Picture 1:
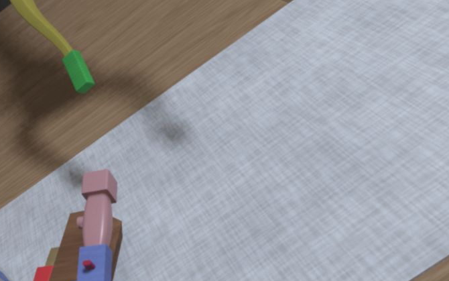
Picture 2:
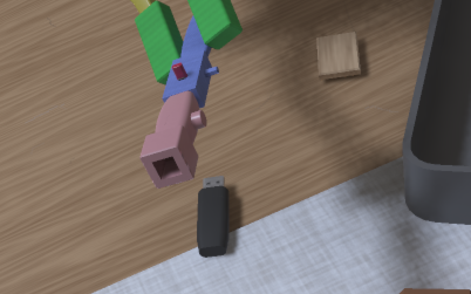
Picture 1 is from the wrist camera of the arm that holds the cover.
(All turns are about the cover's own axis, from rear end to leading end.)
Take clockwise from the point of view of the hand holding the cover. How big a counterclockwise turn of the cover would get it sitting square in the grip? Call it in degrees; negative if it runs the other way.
-19

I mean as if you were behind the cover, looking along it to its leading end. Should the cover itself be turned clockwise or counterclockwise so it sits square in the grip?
clockwise
